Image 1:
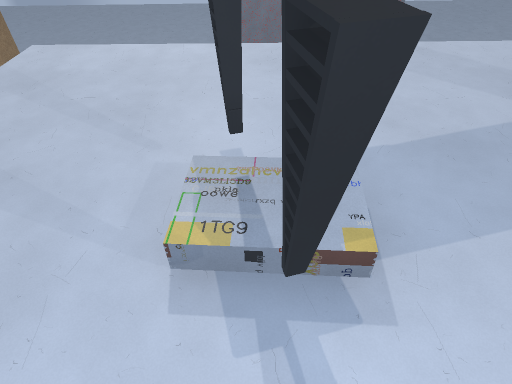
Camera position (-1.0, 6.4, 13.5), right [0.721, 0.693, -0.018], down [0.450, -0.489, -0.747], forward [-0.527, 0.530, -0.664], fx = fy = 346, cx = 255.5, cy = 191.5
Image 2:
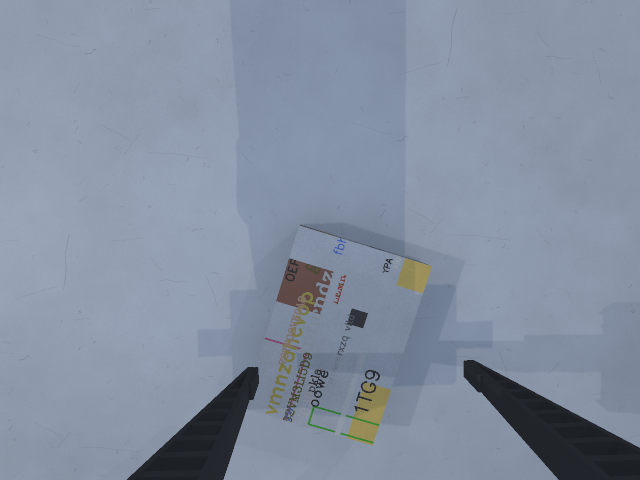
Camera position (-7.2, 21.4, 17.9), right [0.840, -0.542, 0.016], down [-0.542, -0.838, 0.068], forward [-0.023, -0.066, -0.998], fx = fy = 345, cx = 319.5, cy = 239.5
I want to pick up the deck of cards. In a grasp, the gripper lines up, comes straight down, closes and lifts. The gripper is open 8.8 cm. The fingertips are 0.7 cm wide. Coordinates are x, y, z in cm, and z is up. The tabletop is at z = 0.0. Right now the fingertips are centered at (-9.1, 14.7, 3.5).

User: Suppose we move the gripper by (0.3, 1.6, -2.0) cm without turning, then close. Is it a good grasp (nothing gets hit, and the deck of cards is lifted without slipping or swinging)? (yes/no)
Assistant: yes

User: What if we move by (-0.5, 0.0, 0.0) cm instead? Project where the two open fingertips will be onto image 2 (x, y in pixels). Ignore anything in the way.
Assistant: (249, 381) and (453, 374)
